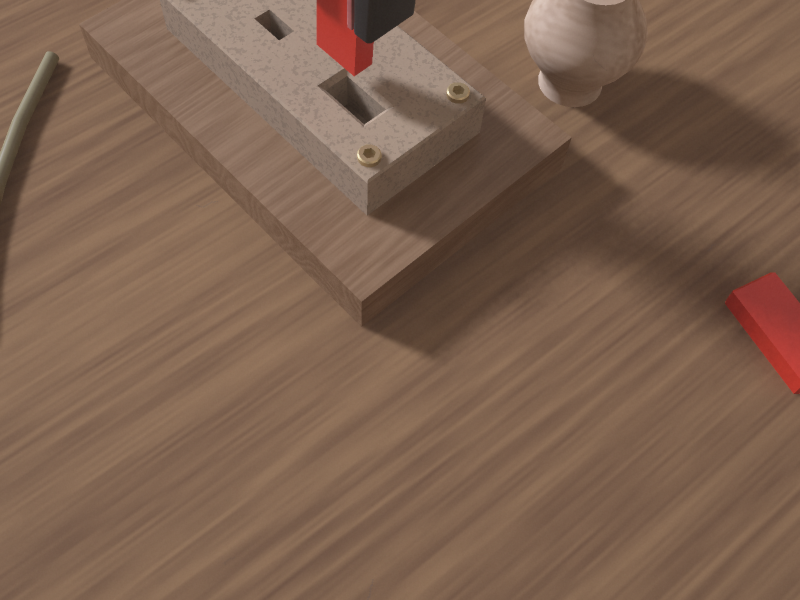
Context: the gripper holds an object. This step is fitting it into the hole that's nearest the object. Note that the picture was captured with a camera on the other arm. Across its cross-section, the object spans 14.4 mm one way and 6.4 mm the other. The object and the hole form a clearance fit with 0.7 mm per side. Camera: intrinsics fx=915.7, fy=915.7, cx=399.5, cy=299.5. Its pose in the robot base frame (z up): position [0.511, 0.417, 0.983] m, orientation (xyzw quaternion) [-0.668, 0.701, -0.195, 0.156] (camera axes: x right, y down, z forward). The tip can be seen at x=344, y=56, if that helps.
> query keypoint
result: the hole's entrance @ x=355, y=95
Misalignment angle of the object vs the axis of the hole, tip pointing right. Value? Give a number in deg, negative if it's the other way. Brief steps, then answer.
Tip at x=344, y=56
10 mm back along its center line: x=345, y=28
If it were straight, that would be at x=343, y=28
The difference has a component of 1.5 px right
At about 3.97 px/mm, that's 1.5 / 3.97 = 0.4 mm
Its upper end leans asin(0.4 / 10) = 2° that way, so its tip points left
Final answer: -2

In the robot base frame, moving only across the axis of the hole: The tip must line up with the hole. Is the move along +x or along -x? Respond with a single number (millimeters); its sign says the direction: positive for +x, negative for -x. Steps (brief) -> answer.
Move right ≈ 2.9 mm, along [-0.03, -1.00, 0.00]
Move to the far side ≈ -5.9 mm, along [1.00, -0.03, 0.00]
x: 2.9 × -0.03 + -5.9 × 1.0 = -6.0 mm
Final answer: -6.0

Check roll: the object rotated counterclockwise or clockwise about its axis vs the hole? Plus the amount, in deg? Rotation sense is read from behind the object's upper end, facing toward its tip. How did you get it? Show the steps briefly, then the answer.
Across its tip, its midline runs from x=337, y=61 to x=351, y=51
Matched to the hole, that would run from x=337, y=60 to x=351, y=51
So it's rolled about 2° counterclockwise
Final answer: Counterclockwise, 2°

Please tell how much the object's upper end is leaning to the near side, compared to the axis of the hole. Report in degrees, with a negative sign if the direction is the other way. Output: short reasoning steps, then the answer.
Tip at x=344, y=56
10 mm back along its center line: x=345, y=28
If it were straight, that would be at x=343, y=28
The difference has a component of 0.4 px to the near side
At about 2.91 px/mm, that's 0.4 / 2.91 = 0.1 mm
Its upper end leans asin(0.1 / 10) = 1° that way, so its tip points to the far side
Final answer: 1

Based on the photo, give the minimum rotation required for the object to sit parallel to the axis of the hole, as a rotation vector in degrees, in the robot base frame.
[-2, 1, 0]

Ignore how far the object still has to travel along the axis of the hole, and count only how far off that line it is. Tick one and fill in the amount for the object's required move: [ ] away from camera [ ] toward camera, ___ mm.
Toward camera, 5.9 mm

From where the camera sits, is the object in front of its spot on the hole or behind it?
behind

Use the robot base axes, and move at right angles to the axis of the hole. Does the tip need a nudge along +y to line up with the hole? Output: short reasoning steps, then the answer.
Move right ≈ 2.9 mm, along [-0.03, -1.00, 0.00]
Move to the far side ≈ -5.9 mm, along [1.00, -0.03, 0.00]
y: 2.9 × -1.0 + -5.9 × -0.03 = -2.7 mm
Final answer: No

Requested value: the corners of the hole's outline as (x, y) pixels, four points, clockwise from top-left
x=325, y=86, x=347, y=72, x=386, y=105, x=364, y=120

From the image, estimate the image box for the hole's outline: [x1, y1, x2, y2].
[325, 72, 386, 120]

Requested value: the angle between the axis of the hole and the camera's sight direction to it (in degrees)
41°

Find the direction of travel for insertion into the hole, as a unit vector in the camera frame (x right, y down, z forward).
[-0.04, 0.48, 0.88]

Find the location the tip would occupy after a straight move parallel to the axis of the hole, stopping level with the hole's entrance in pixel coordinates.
x=344, y=79

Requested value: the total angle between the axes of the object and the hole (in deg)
2°
